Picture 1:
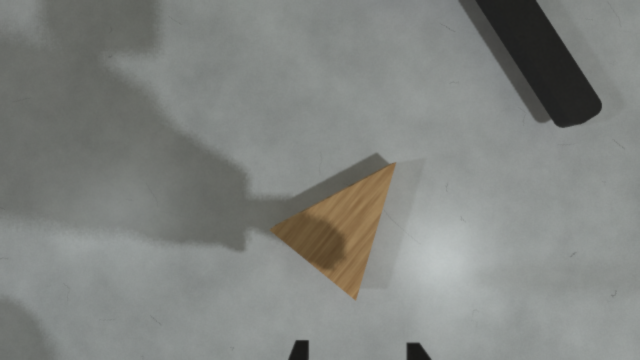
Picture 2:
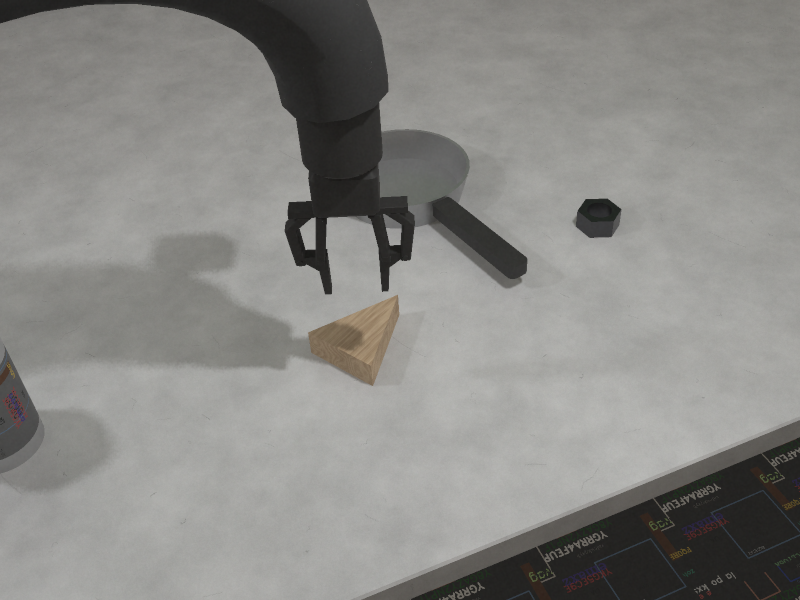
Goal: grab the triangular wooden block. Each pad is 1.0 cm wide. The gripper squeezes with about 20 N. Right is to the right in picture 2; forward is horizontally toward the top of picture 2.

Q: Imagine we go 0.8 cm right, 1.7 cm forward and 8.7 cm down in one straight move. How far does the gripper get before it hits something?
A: About 8.3 cm
